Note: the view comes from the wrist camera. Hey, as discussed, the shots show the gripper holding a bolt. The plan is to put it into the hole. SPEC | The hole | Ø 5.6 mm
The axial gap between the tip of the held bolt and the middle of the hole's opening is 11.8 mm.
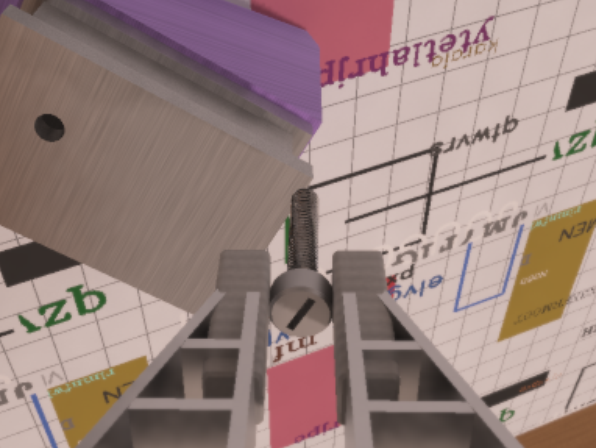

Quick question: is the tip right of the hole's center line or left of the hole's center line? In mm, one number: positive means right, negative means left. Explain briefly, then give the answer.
Tip at (304, 199), hole at (49, 127)
Gap along the axis ≈ 11.8 mm
Pushed straight in, it lands at (304, 168)
Its miss has a component of 257.1 px right
Scale that way ≈ 5.47 px/mm
Offset = 257.1 / 5.47 = 47.0 mm
Answer: 47.0

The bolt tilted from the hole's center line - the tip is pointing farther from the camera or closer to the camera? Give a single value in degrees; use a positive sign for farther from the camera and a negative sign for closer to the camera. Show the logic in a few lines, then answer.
If it were straight, the bolt would be seen about 29° from end-on
It's seen about 31° from end-on
Its rear end leans 31 - 29 = 2° farther from the camera, so its tip points closer to the camera
Answer: -2

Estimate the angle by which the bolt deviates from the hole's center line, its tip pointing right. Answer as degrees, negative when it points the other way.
0
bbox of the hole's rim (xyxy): [34, 113, 64, 141]
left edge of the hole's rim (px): (34, 123)
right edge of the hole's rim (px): (64, 132)
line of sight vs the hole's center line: 29°
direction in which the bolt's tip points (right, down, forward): [0.05, -0.60, 0.80]
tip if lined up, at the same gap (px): (32, 156)
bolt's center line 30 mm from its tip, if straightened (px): (304, 297)
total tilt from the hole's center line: 3°
